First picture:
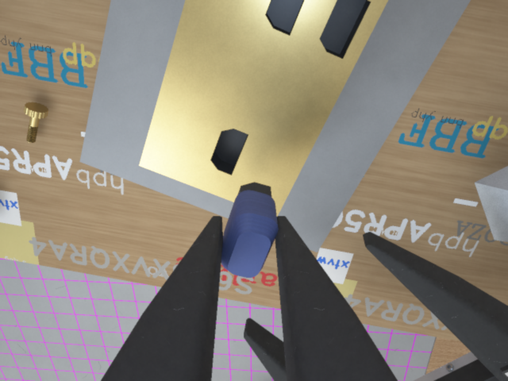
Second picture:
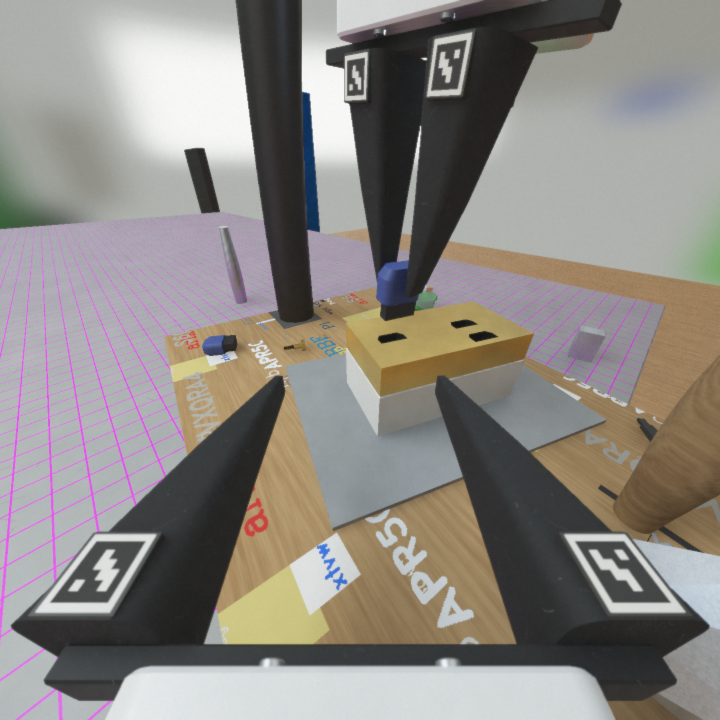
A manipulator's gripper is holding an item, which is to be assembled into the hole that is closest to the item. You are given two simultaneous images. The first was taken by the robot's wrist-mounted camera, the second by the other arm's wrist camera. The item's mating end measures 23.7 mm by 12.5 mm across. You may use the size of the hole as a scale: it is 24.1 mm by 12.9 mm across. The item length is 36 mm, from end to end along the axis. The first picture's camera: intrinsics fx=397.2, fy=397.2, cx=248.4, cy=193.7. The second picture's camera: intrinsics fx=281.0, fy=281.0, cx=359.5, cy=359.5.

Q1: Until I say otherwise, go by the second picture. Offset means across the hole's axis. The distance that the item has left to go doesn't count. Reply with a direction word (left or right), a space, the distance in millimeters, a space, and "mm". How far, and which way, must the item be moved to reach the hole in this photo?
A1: left 1.6 mm

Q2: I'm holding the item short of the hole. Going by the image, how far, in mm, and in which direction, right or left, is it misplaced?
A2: 1.6 mm, right

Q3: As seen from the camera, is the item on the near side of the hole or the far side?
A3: near

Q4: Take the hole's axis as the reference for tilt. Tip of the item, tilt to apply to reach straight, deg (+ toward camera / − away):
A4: 4.9°

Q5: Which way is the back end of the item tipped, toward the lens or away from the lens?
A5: Toward the lens

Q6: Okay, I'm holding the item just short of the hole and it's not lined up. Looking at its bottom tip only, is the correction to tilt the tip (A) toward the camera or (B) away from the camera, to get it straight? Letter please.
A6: A

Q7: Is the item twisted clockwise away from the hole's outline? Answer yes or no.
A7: No

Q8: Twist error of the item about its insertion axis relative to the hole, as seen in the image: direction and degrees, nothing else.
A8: counterclockwise 4.0°

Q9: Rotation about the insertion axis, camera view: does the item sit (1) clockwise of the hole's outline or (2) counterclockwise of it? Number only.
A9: 2

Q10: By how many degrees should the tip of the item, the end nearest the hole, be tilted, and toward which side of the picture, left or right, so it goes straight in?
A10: 2.9° to the right

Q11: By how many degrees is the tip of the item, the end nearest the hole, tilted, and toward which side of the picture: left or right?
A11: 2.9° to the left

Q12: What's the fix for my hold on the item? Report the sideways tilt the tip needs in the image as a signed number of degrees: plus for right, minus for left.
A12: 2.9°
